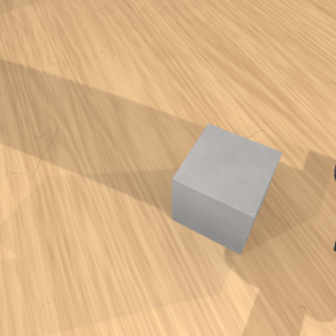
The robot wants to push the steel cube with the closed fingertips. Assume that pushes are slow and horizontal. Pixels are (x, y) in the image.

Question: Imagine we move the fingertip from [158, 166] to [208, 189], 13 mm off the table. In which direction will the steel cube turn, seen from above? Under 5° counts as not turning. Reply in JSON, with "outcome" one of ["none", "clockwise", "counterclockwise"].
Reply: {"outcome": "none"}
